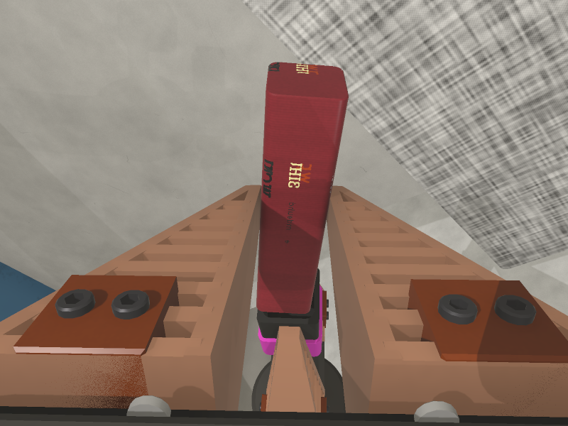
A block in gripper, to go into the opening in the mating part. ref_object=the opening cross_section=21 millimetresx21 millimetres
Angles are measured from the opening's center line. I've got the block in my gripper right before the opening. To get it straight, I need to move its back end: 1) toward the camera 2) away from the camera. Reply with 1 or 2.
1
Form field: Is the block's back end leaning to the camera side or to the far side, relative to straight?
The back end leans 14° to the far side.
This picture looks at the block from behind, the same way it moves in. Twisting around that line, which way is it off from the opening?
Counterclockwise.
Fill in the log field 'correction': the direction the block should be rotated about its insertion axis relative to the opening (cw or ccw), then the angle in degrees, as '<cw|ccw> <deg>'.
cw 2
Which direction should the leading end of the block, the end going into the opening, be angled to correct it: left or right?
right
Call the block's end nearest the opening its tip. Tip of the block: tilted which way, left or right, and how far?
9° to the left
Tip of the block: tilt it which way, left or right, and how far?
9° to the right
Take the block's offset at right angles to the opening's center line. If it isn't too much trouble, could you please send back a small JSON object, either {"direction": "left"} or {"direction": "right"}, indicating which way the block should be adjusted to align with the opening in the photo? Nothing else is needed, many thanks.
{"direction": "right"}
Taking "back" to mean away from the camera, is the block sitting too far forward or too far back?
too far forward
